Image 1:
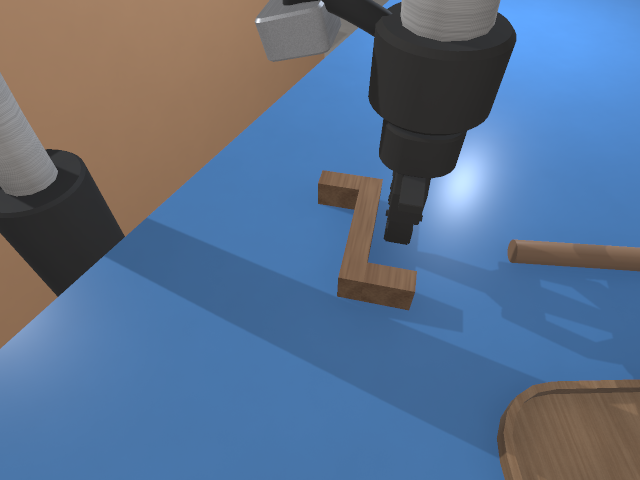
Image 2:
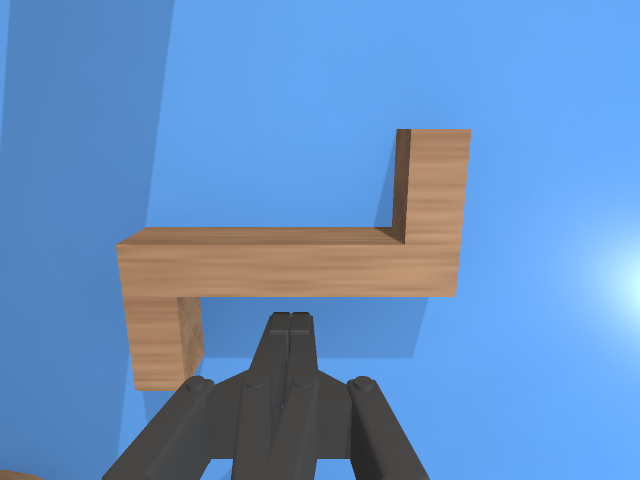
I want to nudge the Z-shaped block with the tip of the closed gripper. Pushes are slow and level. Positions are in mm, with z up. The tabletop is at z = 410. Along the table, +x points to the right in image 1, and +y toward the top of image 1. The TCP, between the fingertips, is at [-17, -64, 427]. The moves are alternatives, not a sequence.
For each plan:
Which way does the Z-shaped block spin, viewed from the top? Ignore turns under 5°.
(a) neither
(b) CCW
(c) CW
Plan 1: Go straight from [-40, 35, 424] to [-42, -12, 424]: a
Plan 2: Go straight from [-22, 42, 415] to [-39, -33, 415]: a
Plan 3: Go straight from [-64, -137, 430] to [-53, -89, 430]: a
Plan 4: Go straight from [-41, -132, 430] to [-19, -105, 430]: b
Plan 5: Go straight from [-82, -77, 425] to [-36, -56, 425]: b
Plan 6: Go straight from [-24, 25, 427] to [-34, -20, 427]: a
